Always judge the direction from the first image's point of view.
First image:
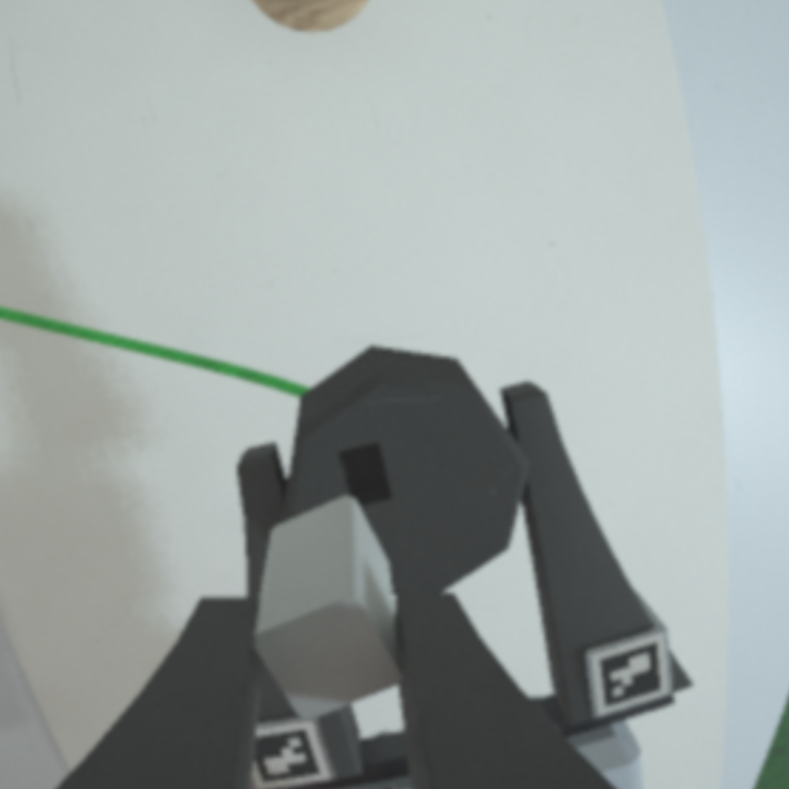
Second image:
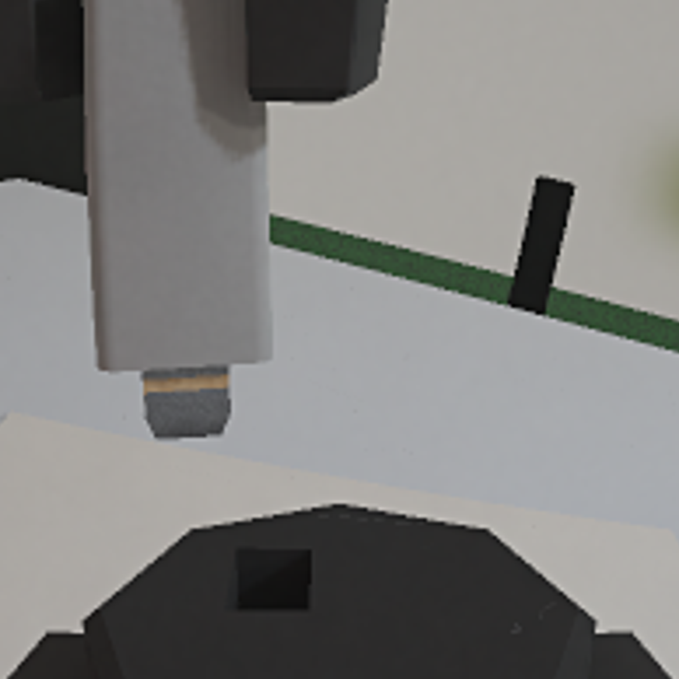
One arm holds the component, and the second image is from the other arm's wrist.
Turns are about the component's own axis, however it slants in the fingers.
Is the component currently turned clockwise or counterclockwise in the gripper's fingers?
counterclockwise
